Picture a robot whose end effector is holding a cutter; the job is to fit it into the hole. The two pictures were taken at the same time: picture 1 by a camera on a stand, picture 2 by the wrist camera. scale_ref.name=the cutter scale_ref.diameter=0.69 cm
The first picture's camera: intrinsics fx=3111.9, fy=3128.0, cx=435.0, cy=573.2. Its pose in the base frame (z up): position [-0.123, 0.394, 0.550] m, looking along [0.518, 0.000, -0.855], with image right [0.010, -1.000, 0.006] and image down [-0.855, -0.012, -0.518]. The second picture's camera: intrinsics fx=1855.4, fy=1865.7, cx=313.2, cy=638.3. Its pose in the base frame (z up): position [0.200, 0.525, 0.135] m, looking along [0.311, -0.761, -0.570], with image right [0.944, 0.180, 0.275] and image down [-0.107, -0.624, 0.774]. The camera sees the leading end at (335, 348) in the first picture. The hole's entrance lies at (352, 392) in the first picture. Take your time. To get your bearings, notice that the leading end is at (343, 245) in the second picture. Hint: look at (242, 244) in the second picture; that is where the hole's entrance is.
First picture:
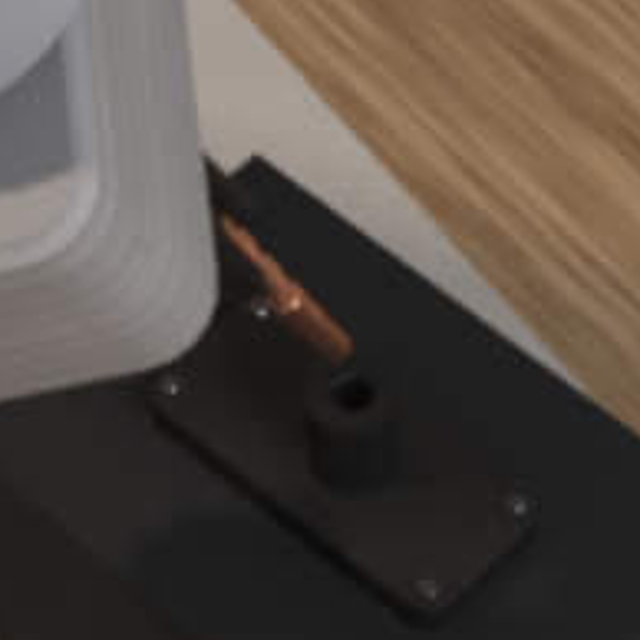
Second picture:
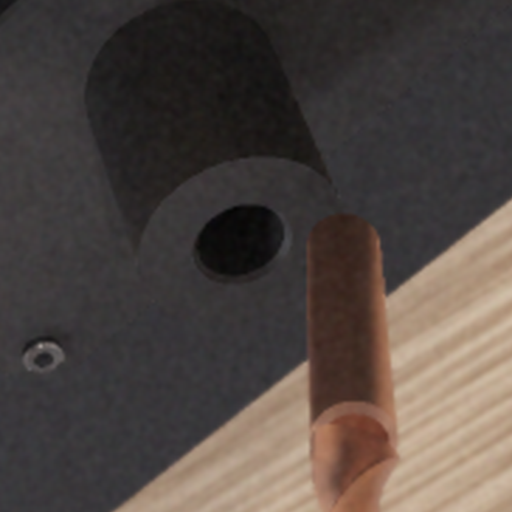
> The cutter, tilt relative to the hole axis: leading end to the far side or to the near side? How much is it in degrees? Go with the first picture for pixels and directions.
18 degrees to the far side
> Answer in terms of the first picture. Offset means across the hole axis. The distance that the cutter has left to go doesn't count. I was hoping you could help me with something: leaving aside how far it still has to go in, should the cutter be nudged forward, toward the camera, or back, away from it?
forward
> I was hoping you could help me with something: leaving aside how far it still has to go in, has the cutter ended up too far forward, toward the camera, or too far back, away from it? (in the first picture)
back
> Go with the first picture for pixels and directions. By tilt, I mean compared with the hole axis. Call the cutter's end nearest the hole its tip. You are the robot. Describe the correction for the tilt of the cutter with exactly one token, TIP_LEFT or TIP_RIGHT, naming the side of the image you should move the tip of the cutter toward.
TIP_LEFT
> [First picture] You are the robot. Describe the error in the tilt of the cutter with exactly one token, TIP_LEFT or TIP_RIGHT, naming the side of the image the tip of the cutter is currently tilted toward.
TIP_RIGHT
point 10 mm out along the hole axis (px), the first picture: (352, 365)
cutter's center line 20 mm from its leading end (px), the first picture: (308, 320)
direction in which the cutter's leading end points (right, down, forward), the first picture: [0.25, 0.22, 0.94]
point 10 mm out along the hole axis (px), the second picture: (270, 316)
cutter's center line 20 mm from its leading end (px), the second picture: (348, 342)
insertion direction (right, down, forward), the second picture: [-0.28, -0.77, 0.57]
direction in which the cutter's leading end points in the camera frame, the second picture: [-0.01, -0.58, 0.81]
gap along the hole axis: 5.1 mm
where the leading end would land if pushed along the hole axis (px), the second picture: (327, 209)
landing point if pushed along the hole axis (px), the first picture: (335, 362)
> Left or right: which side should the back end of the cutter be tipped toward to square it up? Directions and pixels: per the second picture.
Right
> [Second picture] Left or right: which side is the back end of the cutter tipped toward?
Left
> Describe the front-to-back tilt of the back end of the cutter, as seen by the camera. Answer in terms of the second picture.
Leaning toward the camera
